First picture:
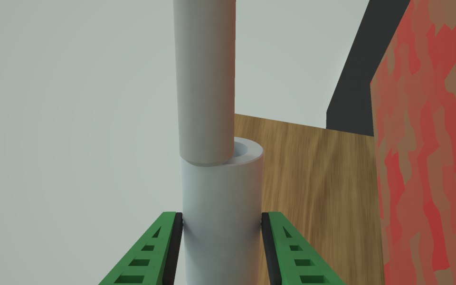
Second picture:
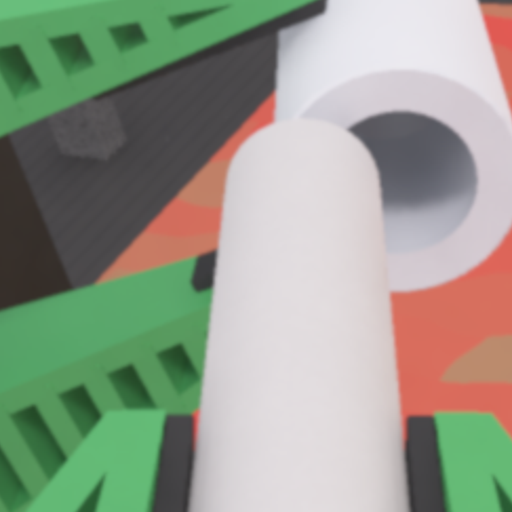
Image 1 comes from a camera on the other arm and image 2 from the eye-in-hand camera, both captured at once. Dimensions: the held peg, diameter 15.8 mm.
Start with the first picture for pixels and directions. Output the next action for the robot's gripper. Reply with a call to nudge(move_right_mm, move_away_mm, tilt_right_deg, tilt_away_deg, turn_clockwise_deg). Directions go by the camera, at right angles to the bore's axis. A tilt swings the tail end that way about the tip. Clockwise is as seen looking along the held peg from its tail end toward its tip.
nudge(4.6, 8.9, 0, 0, 0)
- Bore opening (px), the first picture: (222, 148)
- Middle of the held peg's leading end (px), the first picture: (206, 158)
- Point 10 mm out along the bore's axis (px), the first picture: (222, 118)
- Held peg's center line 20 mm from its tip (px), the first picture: (205, 91)
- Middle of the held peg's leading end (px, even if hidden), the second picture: (302, 180)
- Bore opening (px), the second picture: (398, 183)
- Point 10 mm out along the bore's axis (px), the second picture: (403, 228)
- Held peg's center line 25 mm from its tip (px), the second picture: (301, 302)
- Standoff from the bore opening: 0.2 mm
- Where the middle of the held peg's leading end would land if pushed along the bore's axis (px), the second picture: (302, 179)
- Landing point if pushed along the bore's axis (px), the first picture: (207, 159)
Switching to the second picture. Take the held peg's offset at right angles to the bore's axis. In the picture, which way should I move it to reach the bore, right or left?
right
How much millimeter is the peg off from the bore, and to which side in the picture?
10.0 mm to the left
